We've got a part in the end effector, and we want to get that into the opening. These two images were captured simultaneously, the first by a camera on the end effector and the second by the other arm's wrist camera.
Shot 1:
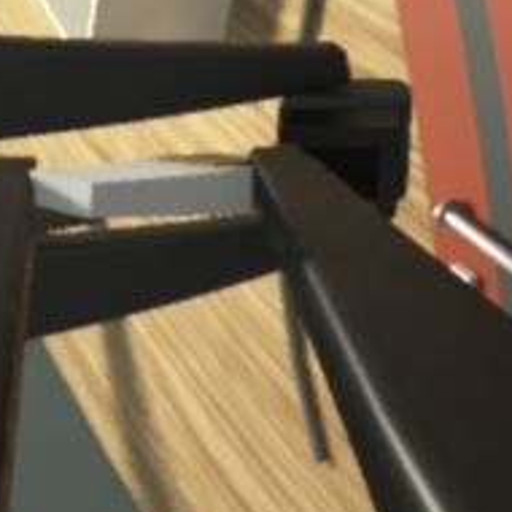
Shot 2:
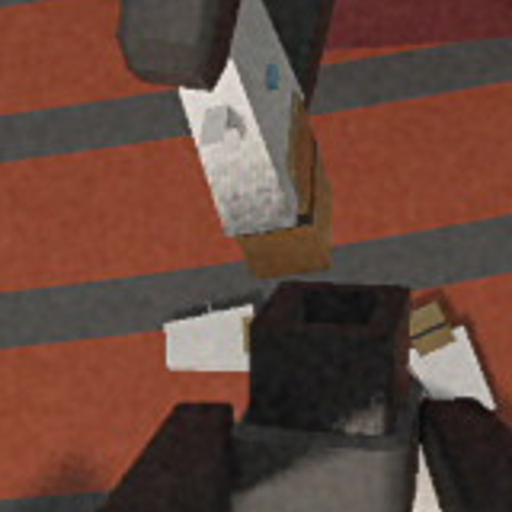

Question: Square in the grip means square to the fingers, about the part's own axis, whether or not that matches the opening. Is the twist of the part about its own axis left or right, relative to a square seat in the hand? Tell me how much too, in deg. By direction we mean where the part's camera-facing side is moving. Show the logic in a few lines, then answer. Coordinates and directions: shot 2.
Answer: Across its tip, its midline runs from (260, 241) to (329, 229)
Square in the fingers, that would run from (260, 244) to (329, 226)
So it's rolled about 7° left
=> 7 degrees left
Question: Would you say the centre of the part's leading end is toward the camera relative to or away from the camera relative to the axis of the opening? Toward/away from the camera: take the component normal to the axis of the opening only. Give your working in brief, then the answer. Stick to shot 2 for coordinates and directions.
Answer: Shot 2: tip at (294, 235), opening at (334, 306)
Shot 1: tip at (248, 179), opening at (337, 173)
Let g be the gap along the axis, d the offset away from shot 2's camera, and s the offset to the right in shot 2
s ≈ -3.7 mm
In shot 2 it looks 6.1 mm out along the axis: 0.96 g + 0.29 d = 6.1
In shot 1 it looks -11.1 mm across the axis (right is positive): 0.94 d + 0.33 s = -11.1
Solving: g = 9.5 mm, d = -10.5 mm
=> toward
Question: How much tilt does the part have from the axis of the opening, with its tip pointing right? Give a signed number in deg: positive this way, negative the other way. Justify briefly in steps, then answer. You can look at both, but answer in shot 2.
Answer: Tip at (294, 235)
10 mm back along its center line: (262, 151)
If it were straight, that would be at (296, 122)
The difference has a component of 30.9 px left
At about 11.93 px/mm, that's 30.9 / 11.93 = 2.6 mm
Its back end leans asin(2.6 / 10) = 15° that way, so its tip points right
=> 15
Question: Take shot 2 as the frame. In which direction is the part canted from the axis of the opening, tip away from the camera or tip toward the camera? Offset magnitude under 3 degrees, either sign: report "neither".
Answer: away
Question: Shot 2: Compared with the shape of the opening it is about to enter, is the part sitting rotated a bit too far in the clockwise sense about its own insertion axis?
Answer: No
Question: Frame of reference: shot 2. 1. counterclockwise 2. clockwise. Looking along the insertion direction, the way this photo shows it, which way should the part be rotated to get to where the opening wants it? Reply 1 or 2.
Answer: 2
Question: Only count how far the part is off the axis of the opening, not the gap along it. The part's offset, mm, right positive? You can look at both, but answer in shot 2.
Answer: -3.7 mm
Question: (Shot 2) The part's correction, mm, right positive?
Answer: 3.7 mm
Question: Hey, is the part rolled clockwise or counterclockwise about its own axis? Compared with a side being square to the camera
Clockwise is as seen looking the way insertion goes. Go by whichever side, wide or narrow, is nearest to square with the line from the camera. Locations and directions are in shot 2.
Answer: clockwise
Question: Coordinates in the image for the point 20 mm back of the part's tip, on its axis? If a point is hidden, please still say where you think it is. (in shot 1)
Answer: (134, 189)
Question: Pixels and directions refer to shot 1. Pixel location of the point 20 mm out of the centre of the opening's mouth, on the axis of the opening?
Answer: (325, 224)
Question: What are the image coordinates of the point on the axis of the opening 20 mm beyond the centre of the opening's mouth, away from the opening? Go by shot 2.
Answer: (337, 103)
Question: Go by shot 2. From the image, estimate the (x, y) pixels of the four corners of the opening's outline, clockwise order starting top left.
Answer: (304, 288), (381, 292), (367, 325), (282, 320)
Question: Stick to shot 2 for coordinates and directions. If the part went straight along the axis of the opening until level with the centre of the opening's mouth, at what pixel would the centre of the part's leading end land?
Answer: (293, 339)
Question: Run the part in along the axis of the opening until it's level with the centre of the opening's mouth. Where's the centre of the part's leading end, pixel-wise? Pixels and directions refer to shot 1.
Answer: (259, 158)
